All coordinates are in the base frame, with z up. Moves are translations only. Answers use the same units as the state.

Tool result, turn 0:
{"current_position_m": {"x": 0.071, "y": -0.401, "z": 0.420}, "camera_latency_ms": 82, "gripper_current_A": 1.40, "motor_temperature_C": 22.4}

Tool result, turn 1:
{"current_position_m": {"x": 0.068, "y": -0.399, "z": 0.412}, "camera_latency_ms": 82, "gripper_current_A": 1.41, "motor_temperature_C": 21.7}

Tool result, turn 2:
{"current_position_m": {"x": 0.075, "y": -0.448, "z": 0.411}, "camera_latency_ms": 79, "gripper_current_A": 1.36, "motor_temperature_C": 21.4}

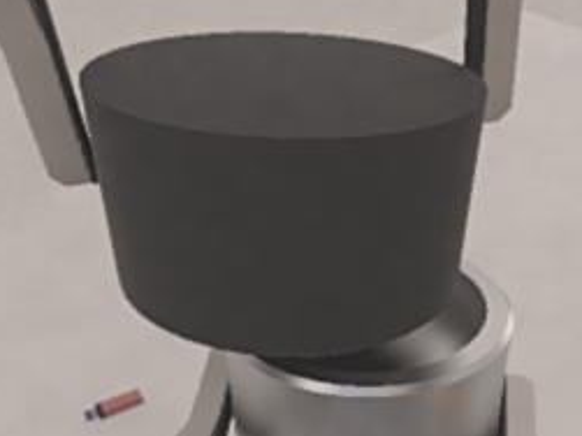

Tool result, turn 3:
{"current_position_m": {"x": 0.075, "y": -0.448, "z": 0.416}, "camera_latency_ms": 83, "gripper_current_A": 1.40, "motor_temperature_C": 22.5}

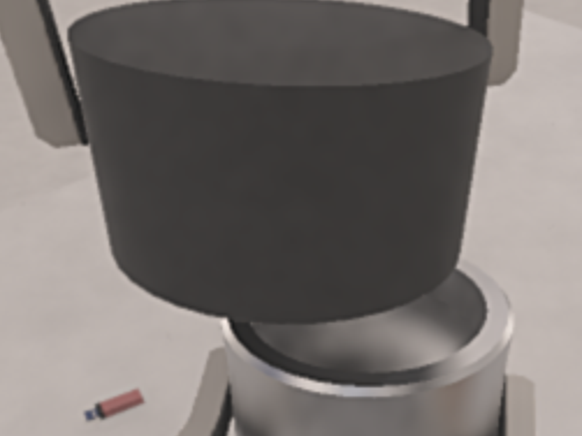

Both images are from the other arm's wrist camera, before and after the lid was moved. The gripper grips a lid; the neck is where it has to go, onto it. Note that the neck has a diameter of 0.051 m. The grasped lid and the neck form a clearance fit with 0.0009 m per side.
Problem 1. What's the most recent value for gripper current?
1.40 A
